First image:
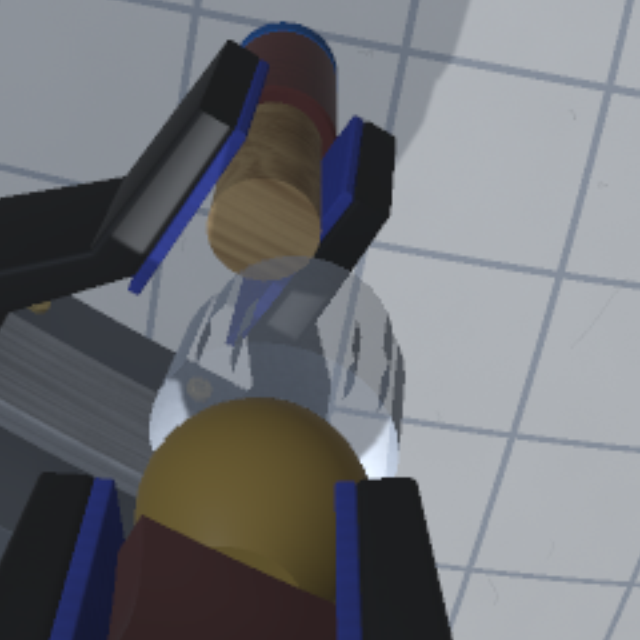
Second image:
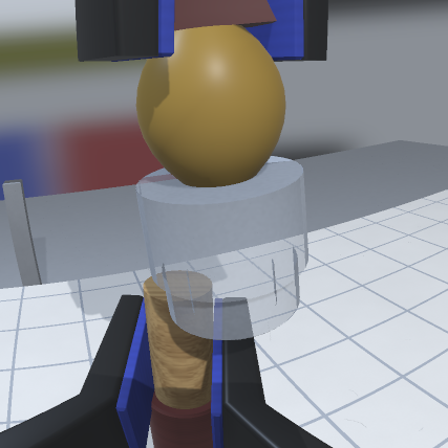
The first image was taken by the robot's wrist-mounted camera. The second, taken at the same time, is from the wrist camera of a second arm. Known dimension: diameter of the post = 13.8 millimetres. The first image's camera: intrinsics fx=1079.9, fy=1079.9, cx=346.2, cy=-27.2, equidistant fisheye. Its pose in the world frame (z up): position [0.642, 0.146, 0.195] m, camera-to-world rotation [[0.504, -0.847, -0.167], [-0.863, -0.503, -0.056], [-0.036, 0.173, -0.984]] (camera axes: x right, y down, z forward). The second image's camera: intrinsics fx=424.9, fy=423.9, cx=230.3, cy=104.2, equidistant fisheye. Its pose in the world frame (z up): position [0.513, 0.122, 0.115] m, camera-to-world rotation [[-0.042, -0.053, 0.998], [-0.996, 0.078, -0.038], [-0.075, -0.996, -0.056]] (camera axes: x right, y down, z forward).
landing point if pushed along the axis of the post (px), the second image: (234, 308)
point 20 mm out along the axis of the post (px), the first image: (253, 312)
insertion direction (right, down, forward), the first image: [-0.02, -0.20, 0.98]
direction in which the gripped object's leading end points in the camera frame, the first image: [0.09, -0.20, 0.98]
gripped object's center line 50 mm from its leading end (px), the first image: (227, 620)
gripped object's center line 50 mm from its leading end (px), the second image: (200, 8)
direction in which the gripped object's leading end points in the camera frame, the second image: [0.10, 0.99, 0.11]
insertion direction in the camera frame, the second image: [0.01, 1.00, 0.05]
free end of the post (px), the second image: (177, 284)
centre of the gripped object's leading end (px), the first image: (300, 336)
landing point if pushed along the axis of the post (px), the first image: (301, 330)
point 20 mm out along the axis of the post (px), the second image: (172, 189)
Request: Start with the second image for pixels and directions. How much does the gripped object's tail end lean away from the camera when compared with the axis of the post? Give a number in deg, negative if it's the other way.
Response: -3
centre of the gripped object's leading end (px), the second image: (234, 302)
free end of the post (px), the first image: (263, 230)
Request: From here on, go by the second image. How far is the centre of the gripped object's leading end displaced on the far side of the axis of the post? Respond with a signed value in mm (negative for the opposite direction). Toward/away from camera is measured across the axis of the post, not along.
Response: -10
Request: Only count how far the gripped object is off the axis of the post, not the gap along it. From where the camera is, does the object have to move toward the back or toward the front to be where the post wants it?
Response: back
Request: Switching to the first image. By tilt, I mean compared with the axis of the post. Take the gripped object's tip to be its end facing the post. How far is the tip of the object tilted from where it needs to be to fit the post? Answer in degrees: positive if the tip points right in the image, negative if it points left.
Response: +6°
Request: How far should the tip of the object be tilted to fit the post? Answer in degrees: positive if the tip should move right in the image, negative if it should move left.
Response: -6°
